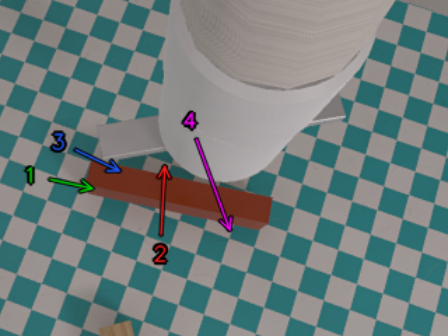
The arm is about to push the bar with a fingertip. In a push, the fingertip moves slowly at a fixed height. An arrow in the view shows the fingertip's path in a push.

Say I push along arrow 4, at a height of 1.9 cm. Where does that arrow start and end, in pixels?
From (196, 139) to (229, 229)

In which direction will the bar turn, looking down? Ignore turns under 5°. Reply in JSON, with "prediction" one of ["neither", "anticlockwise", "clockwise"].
{"prediction": "clockwise"}
